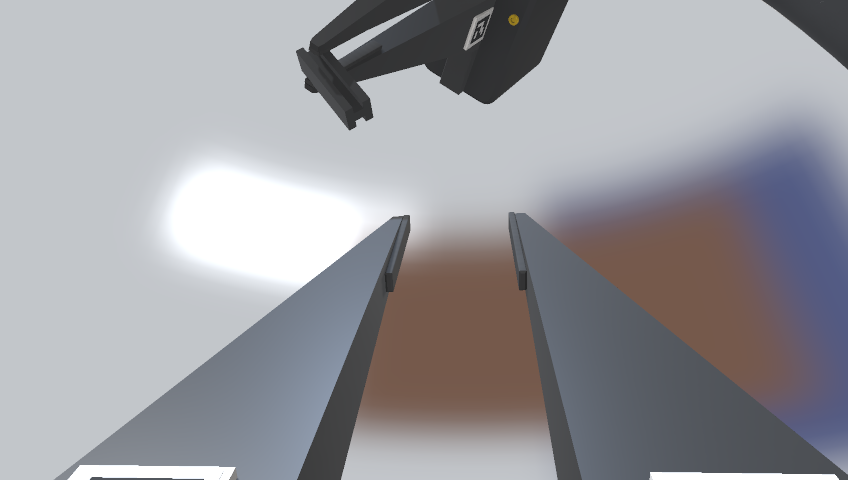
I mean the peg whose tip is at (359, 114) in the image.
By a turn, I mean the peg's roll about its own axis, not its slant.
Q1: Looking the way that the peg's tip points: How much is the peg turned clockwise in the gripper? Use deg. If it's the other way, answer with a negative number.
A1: 20
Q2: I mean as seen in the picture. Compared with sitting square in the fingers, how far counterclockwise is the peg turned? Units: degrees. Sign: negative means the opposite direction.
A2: 20
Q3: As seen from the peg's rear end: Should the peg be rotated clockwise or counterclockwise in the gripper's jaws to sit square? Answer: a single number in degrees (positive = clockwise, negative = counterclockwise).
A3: -20
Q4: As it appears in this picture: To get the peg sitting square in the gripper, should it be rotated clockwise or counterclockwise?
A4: clockwise
